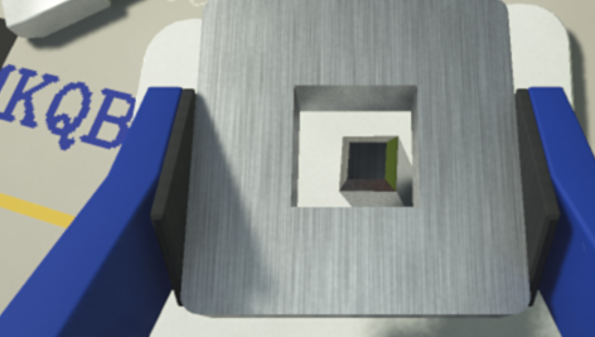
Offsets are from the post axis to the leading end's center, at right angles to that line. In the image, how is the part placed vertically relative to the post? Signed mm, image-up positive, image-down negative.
-5.3 mm
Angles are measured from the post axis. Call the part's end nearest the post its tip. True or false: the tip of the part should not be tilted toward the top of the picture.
True
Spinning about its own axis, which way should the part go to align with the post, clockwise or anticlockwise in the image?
It should go clockwise.
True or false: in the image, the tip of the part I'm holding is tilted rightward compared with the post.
False
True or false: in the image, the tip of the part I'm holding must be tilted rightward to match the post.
True
